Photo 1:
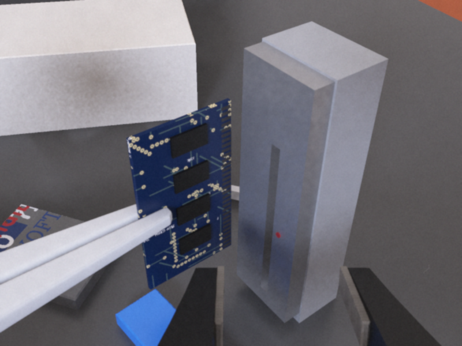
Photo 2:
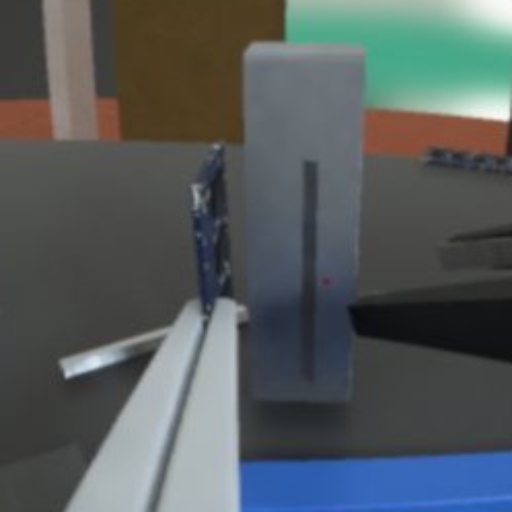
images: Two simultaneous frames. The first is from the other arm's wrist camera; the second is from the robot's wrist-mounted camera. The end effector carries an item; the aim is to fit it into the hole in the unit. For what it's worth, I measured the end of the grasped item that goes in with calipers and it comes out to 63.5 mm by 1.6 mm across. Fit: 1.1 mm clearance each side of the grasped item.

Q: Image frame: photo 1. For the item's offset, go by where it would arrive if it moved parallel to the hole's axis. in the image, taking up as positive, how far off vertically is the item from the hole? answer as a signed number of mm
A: +20.3 mm

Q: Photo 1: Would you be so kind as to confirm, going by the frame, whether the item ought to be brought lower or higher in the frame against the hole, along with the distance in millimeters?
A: Lower, 20.3 mm

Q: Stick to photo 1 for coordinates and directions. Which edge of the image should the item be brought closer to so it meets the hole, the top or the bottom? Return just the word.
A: bottom

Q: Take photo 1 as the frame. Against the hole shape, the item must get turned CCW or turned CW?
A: CW

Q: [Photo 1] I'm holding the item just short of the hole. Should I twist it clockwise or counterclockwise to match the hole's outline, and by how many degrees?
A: Clockwise, 2 degrees.

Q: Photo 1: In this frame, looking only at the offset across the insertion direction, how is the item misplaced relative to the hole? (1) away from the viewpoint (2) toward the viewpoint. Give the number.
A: 1

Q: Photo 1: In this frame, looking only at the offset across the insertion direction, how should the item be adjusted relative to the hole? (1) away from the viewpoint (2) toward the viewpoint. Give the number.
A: 2
